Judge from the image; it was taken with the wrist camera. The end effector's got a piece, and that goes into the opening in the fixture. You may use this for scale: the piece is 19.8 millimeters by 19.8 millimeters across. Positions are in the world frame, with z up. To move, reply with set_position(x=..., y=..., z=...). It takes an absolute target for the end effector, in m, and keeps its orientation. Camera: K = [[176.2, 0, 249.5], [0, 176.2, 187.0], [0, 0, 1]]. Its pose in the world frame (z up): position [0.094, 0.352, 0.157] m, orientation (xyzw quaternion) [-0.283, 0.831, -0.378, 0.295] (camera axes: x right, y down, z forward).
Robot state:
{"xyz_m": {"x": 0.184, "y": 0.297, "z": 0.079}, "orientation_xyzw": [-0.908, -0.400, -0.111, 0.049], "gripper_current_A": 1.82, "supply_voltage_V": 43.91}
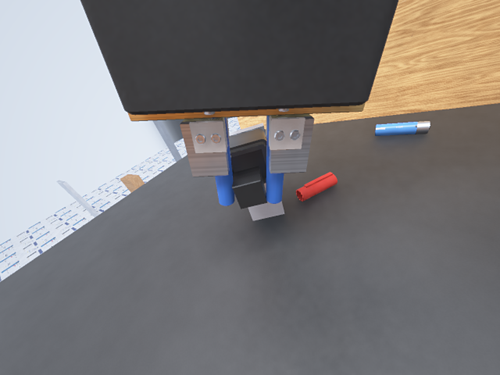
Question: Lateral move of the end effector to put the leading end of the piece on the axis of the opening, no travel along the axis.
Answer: set_position(x=0.183, y=0.296, z=0.084)
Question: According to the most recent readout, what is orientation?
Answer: [-0.908, -0.400, -0.111, 0.049]
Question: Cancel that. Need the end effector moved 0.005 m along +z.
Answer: set_position(x=0.184, y=0.297, z=0.084)
